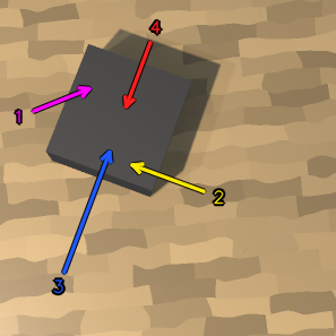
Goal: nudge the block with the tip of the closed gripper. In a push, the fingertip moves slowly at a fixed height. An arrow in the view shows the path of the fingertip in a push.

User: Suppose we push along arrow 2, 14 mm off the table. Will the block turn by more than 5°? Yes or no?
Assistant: Yes

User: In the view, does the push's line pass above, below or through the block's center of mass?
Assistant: Below it

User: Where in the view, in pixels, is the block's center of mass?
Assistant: (119, 121)

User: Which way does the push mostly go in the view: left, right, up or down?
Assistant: left
